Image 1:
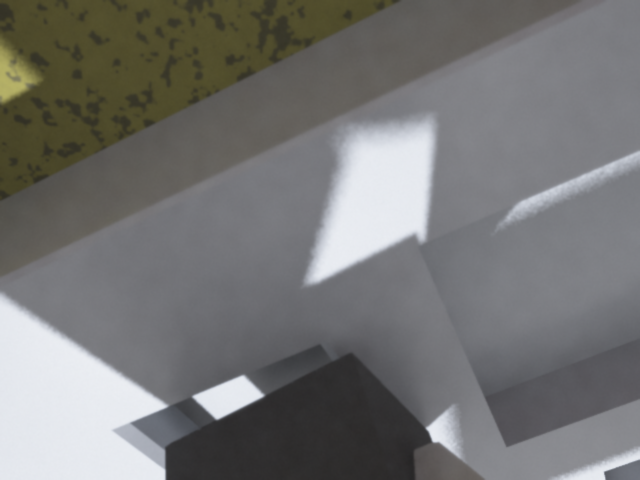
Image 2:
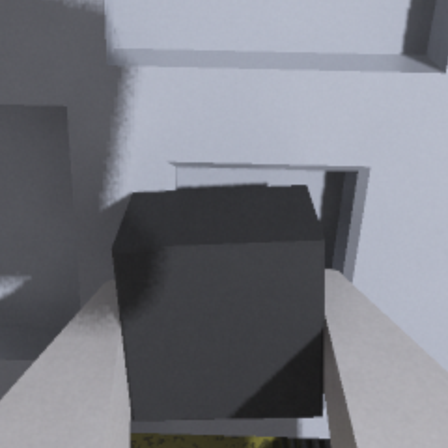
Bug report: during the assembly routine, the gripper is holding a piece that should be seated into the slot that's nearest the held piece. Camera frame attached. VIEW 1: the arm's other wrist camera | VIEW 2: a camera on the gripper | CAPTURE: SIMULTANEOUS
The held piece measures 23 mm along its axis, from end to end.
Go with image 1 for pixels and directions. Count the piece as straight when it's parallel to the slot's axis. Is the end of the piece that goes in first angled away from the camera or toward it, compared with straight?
toward
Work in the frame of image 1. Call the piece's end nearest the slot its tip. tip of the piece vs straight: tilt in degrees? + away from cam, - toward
-5°
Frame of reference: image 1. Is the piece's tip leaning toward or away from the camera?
It's leaning toward the camera.
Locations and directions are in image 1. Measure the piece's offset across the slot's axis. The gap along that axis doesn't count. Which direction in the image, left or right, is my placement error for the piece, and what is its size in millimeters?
Right, 5.2 mm
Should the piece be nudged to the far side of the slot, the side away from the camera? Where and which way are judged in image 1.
Yes
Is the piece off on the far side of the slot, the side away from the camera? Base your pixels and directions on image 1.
No
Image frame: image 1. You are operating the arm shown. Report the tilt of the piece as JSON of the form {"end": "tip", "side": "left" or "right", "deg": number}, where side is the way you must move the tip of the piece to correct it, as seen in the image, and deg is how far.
{"end": "tip", "side": "right", "deg": 4}
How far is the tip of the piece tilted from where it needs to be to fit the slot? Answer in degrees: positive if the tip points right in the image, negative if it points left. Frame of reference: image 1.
-4°
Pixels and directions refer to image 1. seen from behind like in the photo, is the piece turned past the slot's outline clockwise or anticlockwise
anticlockwise
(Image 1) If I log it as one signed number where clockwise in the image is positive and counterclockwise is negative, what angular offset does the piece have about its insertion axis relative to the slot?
-5°
